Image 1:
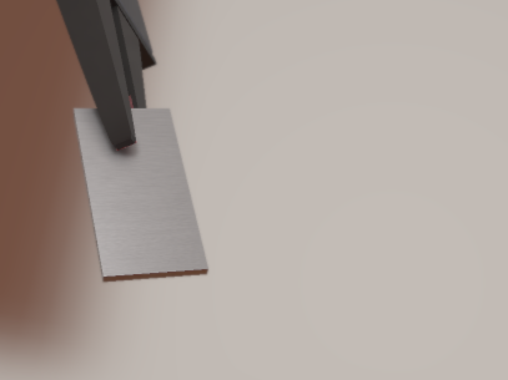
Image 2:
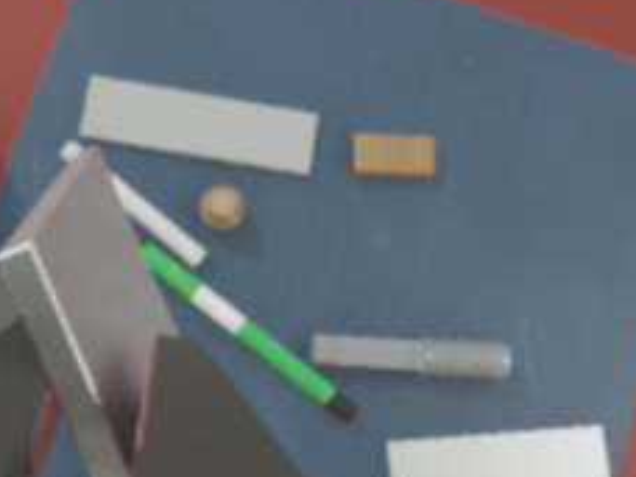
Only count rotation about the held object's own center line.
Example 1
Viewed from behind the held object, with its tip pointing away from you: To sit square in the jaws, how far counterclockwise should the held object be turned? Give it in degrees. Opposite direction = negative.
-30

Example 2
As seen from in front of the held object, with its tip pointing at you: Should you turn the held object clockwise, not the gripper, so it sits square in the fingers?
no

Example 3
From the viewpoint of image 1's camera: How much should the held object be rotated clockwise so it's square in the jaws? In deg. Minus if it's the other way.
-30

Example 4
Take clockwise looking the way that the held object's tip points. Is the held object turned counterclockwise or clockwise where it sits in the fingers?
counterclockwise
